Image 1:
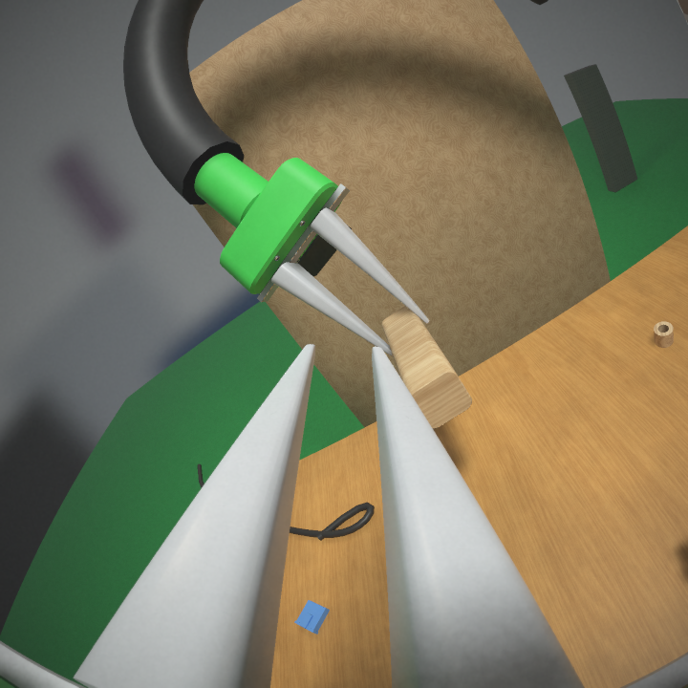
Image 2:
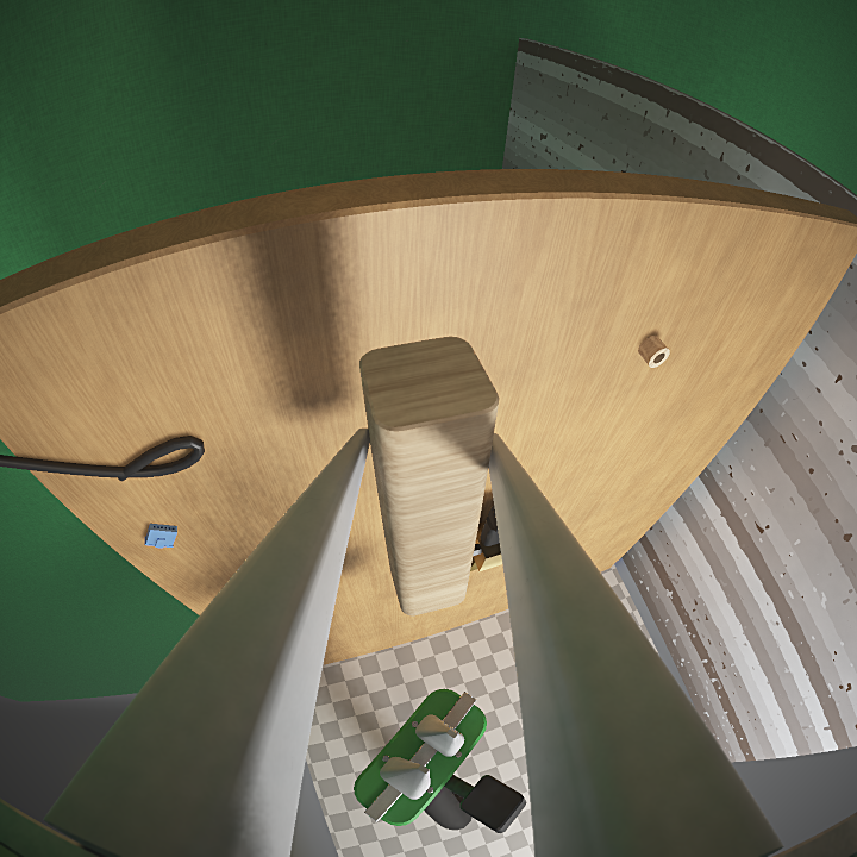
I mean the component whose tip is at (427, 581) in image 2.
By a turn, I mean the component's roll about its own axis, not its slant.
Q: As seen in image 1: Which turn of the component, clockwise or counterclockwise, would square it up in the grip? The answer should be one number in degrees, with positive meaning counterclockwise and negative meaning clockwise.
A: 17

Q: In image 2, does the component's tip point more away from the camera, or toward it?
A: Away

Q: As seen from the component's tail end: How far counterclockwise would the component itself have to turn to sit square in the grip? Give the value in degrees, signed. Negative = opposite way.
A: -17
